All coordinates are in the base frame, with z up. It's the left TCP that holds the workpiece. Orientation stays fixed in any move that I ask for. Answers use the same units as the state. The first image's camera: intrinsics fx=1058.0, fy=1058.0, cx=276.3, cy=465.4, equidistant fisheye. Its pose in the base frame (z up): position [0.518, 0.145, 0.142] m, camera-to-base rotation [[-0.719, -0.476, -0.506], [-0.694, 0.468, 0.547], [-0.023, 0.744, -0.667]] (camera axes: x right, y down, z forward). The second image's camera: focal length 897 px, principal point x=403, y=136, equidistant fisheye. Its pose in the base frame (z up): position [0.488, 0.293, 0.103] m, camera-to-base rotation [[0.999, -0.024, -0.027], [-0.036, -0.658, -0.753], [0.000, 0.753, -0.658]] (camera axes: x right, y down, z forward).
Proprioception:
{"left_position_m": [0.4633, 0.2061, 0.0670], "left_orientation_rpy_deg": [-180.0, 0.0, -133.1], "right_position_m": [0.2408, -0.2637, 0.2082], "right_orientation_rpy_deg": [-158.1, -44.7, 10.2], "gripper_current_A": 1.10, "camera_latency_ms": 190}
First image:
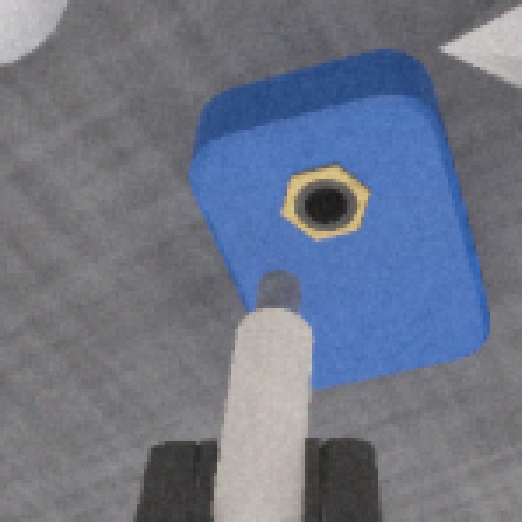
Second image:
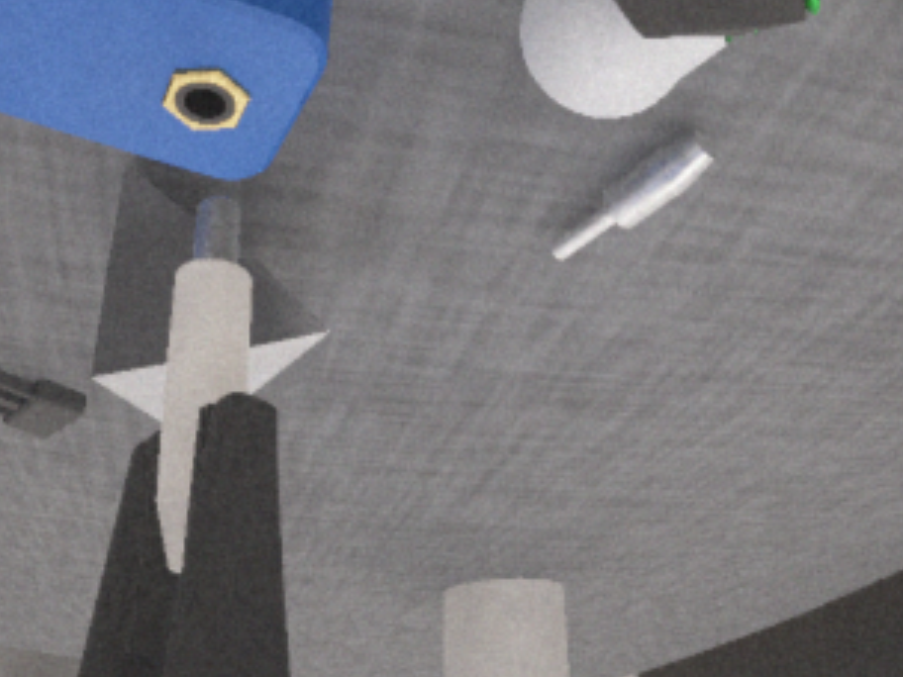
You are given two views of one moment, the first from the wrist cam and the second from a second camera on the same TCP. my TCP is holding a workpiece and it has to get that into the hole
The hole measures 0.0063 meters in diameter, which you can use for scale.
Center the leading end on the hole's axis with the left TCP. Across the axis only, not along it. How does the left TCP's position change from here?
[-0.0056, -0.0030, 0.0000]
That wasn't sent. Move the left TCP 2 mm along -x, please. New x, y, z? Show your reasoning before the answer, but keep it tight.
Now at [0.4633, 0.2061, 0.0670]
Move by [-0.0020, 0.0000, 0.0000]
x: 0.4633 - 0.0020 = 0.4613
y: 0.2061 + 0.0000 = 0.2061
z: 0.0670 + 0.0000 = 0.0670
=> [0.4613, 0.2061, 0.0670]
